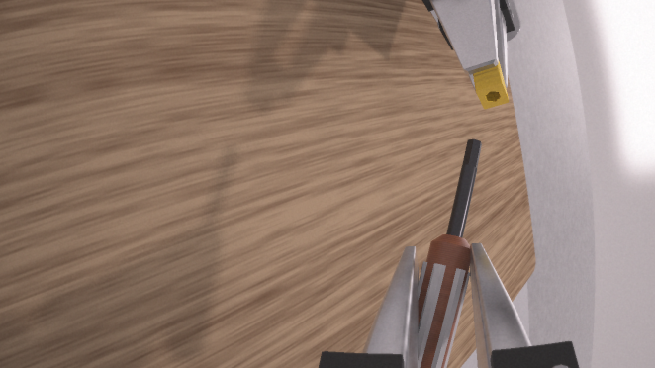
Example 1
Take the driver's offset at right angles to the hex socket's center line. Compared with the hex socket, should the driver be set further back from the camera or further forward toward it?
Further forward

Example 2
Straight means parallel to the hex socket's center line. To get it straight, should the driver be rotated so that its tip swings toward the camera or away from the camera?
Away from the camera

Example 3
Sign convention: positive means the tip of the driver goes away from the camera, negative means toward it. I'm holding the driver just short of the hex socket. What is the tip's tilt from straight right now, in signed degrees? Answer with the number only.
-11

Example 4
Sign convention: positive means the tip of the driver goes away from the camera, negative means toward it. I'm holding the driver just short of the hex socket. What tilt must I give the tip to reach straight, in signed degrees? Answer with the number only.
11

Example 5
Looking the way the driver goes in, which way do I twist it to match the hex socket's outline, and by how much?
Counterclockwise, 11°

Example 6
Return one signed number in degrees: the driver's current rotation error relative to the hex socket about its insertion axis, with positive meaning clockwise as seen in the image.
11

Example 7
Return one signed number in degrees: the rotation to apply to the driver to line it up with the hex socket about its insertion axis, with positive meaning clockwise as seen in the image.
-11

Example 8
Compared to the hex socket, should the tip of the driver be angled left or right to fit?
Left.

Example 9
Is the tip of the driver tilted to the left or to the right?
The tip is tilted to the right.

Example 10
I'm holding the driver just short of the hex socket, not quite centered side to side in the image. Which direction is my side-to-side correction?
Rightward.

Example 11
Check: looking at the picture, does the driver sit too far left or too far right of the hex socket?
Too far left

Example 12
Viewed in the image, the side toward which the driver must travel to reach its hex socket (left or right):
Right
